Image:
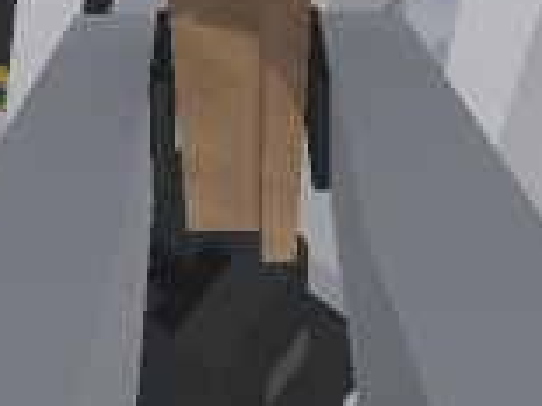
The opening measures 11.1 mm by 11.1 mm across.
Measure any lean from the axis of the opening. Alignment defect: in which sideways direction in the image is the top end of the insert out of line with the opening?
Right
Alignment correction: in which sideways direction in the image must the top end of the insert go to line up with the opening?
Left
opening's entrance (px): [164, 266]
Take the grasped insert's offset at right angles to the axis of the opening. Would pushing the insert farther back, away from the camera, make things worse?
No
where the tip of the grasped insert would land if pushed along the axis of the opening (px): [248, 286]
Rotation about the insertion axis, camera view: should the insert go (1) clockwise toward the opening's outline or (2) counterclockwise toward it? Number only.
1
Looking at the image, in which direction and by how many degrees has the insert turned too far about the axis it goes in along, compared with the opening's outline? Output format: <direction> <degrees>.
counterclockwise 38
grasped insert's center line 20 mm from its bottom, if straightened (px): [233, 137]
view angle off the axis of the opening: 18°
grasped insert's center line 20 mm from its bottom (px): [239, 129]
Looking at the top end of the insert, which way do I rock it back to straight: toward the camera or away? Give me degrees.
Toward the camera, 2°
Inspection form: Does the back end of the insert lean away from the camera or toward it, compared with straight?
The back end leans 2° away from the camera.
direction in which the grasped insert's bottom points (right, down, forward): [0.01, 0.55, 0.83]
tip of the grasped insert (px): [240, 211]
